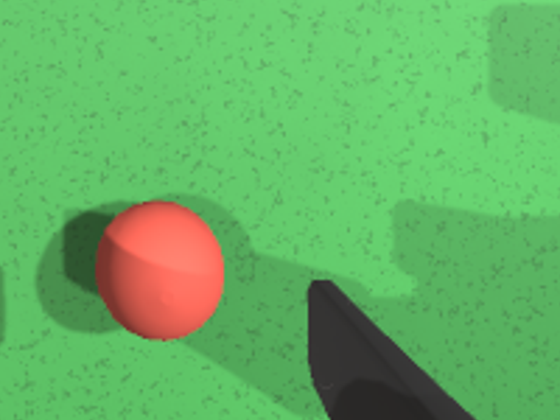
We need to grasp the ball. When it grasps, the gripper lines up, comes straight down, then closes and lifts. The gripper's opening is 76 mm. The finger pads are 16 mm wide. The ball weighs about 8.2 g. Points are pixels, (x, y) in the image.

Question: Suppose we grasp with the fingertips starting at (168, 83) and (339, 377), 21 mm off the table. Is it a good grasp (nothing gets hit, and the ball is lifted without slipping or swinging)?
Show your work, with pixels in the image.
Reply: Way in: clear.
Between the pads: nothing. They close 2 mm to the side of it.
Answer: No
